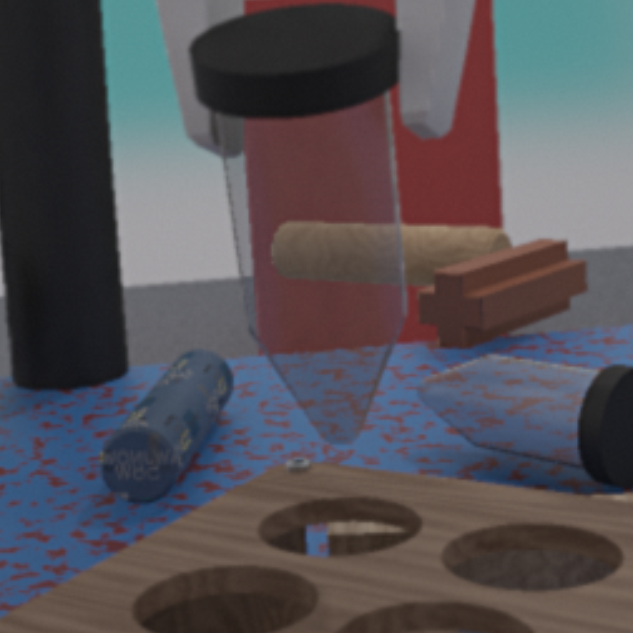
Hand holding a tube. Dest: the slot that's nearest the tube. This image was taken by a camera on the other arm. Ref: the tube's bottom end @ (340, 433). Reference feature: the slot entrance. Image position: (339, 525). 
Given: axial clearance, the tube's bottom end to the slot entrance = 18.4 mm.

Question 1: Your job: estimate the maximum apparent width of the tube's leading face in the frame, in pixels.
39 px

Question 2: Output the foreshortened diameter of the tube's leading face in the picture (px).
22 px

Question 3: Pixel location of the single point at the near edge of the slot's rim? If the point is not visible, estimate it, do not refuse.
(341, 556)

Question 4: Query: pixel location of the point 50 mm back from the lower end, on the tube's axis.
(307, 152)

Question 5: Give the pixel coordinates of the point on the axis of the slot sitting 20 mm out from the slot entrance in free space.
(332, 411)

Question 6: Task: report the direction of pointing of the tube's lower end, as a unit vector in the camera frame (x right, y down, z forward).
[0.12, 0.89, 0.44]

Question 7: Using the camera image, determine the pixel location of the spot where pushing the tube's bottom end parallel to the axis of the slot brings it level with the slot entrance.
(347, 541)

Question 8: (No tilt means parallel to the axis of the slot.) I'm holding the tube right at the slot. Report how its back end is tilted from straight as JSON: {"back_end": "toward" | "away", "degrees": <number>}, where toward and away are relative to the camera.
{"back_end": "toward", "degrees": 18}

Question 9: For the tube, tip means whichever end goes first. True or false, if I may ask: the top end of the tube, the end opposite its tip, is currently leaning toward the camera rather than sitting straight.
True

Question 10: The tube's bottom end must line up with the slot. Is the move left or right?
Left

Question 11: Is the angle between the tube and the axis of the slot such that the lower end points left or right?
Right

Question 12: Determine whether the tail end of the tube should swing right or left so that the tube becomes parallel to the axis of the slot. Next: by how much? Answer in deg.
Right, 3°

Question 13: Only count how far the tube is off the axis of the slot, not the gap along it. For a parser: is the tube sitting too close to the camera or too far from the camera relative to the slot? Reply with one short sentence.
It is too close to the camera.

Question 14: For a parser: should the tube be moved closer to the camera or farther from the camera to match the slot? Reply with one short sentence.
It should be moved farther from the camera.
